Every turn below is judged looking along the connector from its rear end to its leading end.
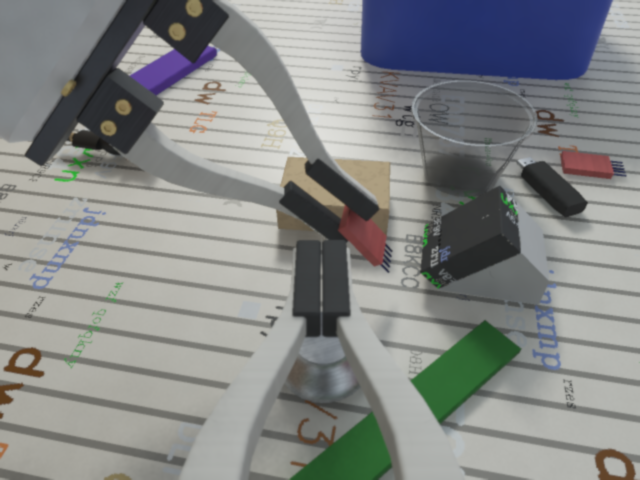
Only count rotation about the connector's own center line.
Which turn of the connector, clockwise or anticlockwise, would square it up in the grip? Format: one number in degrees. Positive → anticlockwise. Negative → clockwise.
25
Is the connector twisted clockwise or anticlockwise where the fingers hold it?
Clockwise
